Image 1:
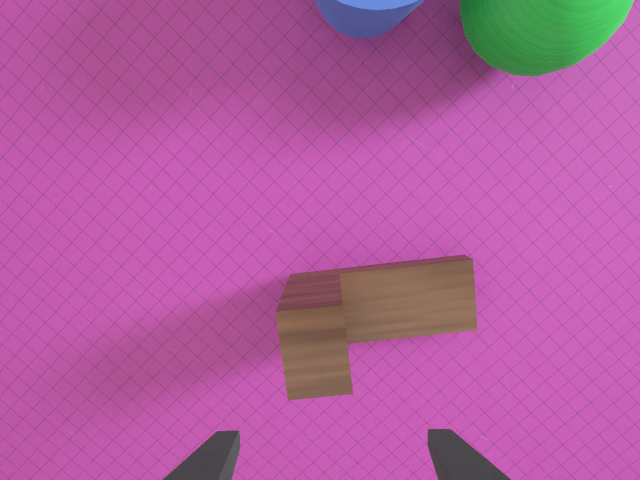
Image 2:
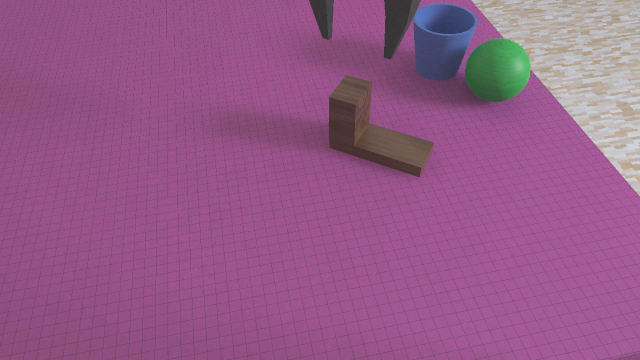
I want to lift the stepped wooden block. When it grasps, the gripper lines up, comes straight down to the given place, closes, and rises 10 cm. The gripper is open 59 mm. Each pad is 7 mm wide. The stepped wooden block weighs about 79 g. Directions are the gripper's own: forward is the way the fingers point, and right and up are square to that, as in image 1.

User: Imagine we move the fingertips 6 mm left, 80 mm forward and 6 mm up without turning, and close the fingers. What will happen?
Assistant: It's held firmly, and lifts cleanly.
